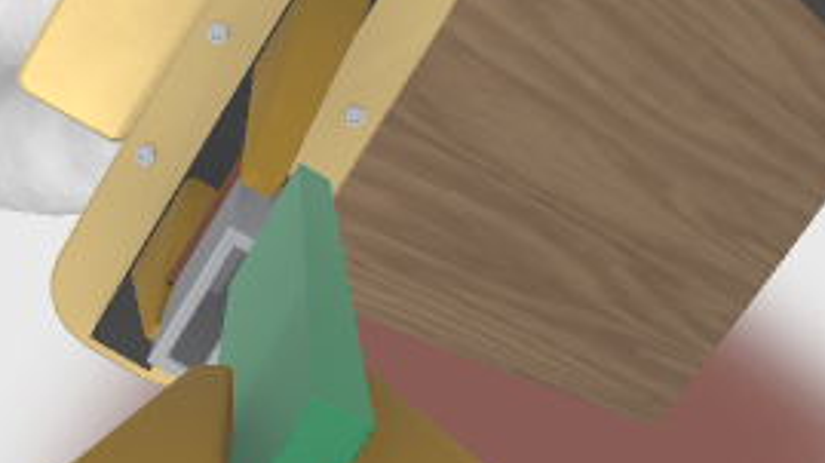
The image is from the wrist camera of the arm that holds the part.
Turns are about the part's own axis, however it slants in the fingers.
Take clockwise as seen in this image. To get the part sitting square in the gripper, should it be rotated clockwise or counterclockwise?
counterclockwise
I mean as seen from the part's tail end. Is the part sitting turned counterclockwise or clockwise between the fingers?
clockwise
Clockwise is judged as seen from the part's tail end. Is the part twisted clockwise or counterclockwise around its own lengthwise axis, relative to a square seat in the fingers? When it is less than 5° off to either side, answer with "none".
clockwise
